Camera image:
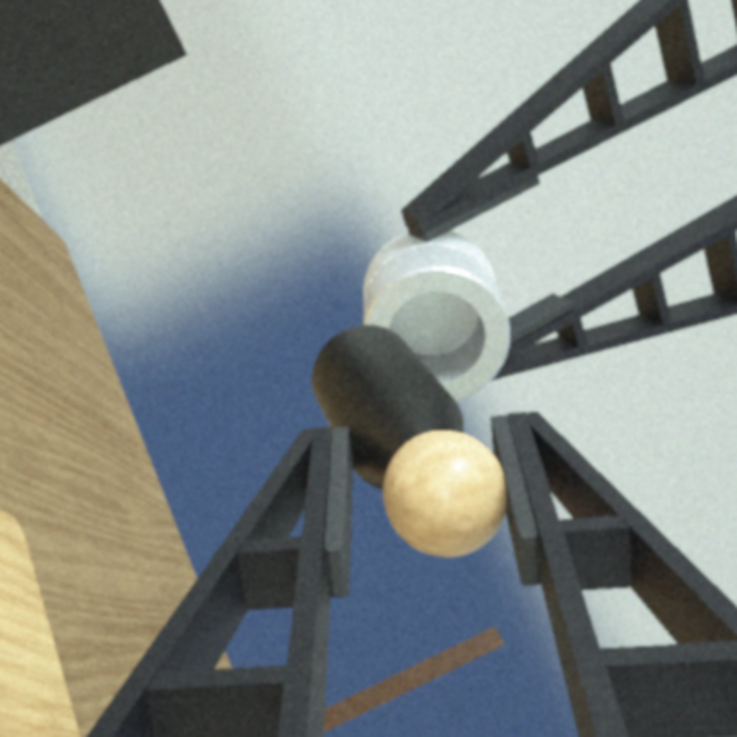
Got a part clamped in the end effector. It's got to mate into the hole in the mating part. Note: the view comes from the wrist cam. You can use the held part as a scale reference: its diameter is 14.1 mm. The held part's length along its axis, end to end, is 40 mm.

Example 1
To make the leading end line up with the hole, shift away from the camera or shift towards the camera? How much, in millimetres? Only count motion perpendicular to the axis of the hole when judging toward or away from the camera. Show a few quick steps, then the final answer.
Leading end at (363, 374), hole at (436, 337)
Gap along the axis ≈ 29.9 mm
Pushed straight in, it lands at (364, 299)
Its miss has a component of 42.5 px towards the camera
Scale that way ≈ 5.95 px/mm
Offset = 42.5 / 5.95 = 7.1 mm
Final answer: Away, 7.1 mm
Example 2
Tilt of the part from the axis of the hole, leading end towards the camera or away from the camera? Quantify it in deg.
0 degrees
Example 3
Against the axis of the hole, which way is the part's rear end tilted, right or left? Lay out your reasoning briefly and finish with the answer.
Leading end at (363, 374)
30 mm back along its center line: (433, 476)
If it were straight, that would be at (360, 486)
The difference has a component of 72.9 px right
At about 9.5 px/mm, that's 72.9 / 9.5 = 7.7 mm
Its rear end leans asin(7.7 / 30) = 15° that way, so its leading end points left
Final answer: Right
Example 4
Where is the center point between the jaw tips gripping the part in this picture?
(420, 442)
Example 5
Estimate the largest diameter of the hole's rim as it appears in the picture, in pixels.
97 px
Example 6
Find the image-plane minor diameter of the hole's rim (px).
90 px
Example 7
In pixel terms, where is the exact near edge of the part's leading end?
(359, 327)
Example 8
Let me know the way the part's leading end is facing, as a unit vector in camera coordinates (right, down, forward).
[-0.18, -0.24, 0.95]
